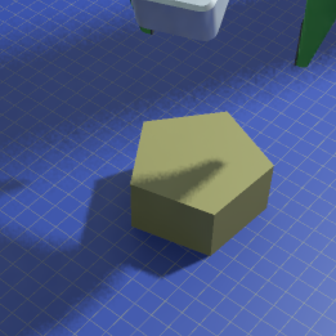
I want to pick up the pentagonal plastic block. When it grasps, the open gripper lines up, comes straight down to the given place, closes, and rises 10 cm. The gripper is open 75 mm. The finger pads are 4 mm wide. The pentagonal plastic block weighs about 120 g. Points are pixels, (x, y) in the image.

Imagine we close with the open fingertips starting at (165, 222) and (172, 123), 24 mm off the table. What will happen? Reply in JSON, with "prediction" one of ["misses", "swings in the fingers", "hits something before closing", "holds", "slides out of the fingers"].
{"prediction": "holds"}
